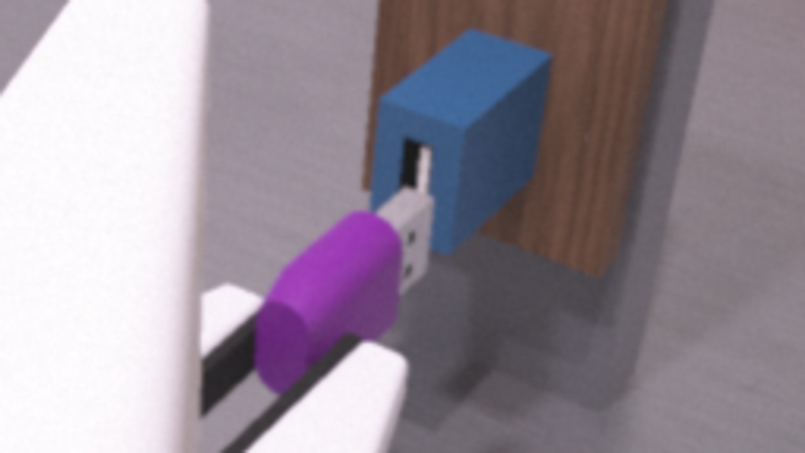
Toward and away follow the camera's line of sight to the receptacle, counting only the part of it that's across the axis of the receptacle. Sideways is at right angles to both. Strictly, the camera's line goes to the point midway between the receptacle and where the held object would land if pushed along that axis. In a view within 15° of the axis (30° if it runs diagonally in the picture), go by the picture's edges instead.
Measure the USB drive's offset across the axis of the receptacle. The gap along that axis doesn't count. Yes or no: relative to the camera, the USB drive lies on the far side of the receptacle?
No
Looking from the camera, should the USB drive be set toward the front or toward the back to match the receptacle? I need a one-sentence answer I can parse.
It should be set toward the back.
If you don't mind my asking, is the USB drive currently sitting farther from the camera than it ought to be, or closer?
closer
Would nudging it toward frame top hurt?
No
